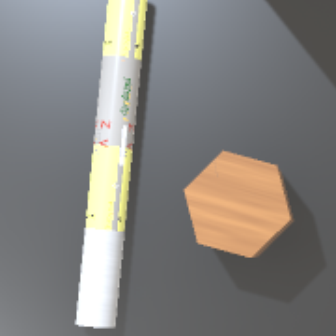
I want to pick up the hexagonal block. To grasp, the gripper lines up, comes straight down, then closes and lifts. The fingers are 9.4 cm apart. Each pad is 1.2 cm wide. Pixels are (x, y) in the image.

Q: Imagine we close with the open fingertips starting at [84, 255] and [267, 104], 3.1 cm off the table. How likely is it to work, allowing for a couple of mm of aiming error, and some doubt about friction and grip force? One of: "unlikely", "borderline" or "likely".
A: unlikely
